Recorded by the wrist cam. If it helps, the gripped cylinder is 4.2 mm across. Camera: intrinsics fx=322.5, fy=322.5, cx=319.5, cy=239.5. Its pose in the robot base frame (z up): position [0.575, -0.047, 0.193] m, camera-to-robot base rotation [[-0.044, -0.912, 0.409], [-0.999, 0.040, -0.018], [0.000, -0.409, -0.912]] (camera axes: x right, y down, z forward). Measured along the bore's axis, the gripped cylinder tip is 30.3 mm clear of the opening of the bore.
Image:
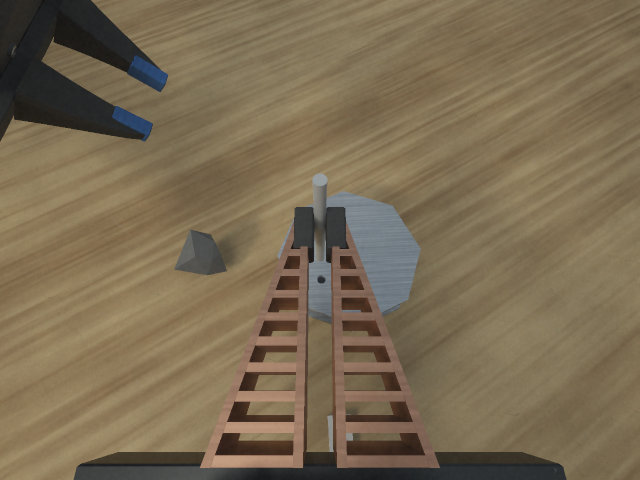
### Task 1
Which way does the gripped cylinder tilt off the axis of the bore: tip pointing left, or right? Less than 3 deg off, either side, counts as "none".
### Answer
none
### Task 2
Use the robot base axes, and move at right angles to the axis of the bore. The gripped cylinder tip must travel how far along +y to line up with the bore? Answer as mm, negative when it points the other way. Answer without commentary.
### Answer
-0.7
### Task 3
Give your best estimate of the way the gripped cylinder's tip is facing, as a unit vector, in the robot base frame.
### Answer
[0.01, 0.00, -1.00]
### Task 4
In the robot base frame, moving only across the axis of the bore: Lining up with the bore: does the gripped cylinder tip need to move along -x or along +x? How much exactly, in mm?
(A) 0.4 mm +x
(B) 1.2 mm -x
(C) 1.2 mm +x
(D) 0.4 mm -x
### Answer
B
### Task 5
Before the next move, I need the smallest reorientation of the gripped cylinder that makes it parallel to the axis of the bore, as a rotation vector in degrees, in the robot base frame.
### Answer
[0, 1, 0]
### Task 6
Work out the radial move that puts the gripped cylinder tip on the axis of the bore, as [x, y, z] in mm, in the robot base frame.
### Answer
[-1.2, -0.7, 0.0]
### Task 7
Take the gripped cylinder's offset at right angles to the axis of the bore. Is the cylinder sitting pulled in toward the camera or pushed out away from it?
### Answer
Pushed out away from the camera, 1.1 mm.
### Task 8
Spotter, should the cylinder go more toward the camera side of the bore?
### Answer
Yes
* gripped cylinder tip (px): [319, 257]
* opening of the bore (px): [321, 279]
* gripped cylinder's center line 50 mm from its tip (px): [320, 202]
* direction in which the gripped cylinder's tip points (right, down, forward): [0.00, 0.40, 0.92]
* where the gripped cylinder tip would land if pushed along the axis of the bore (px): [319, 277]
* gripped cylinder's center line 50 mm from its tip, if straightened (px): [319, 200]
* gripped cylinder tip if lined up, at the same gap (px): [321, 259]
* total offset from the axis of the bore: 1.4 mm
